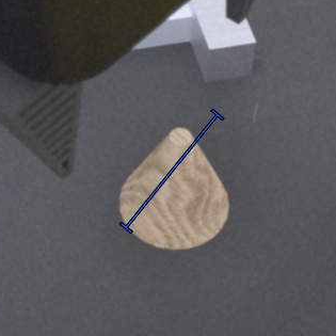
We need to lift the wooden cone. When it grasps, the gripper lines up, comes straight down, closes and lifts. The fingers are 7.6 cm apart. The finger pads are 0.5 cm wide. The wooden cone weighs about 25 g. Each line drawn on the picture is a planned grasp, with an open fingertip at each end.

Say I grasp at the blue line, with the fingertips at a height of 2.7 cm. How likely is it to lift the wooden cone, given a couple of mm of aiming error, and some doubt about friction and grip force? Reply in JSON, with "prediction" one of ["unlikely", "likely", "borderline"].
{"prediction": "likely"}
